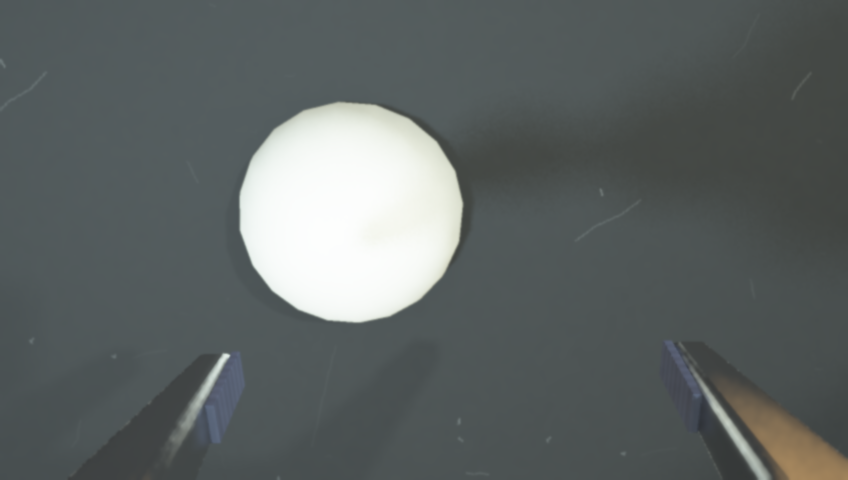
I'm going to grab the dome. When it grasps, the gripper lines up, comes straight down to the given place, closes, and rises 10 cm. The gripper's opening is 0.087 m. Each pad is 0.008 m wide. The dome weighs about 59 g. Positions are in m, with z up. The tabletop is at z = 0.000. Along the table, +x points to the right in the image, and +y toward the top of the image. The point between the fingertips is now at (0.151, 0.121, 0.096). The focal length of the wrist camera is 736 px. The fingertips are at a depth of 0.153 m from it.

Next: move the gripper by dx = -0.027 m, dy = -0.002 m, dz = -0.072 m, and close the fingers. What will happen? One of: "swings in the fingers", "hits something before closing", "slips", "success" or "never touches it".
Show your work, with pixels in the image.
Open fingertips: (211, 242) and (500, 233)
Their height above the table: 0.023 m
Way in: clear.
The fingers overlap it by 0.013 m from their tips.
They meet a corner or a slope.
That's too steep for friction to hold.
Answer: slips

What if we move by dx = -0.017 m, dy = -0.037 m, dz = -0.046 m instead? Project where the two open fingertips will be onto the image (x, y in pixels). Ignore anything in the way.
(235, 392) and (539, 385)

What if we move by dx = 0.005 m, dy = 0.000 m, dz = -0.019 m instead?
(282, 324) and (658, 314)

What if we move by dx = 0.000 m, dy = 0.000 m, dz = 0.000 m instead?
(242, 368) and (660, 357)

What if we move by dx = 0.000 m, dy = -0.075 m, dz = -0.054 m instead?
(306, 479) and (582, 474)

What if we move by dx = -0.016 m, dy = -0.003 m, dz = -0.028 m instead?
(208, 316) and (562, 306)

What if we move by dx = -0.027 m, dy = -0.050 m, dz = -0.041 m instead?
(198, 439) and (501, 432)

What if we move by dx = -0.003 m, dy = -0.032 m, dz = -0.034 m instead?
(275, 401) and (599, 394)

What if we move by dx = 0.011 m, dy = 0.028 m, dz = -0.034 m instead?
(310, 192) and (679, 180)
